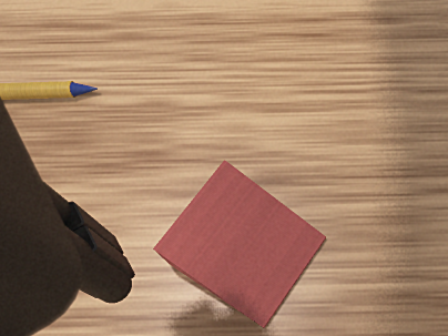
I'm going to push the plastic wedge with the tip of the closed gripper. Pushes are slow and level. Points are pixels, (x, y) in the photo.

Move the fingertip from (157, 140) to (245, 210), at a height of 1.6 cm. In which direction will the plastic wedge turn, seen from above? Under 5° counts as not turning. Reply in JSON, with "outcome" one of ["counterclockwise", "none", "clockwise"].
{"outcome": "clockwise"}

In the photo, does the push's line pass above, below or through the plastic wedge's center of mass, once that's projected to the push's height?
Above it

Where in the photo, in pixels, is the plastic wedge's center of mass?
(232, 237)

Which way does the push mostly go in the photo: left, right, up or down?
right
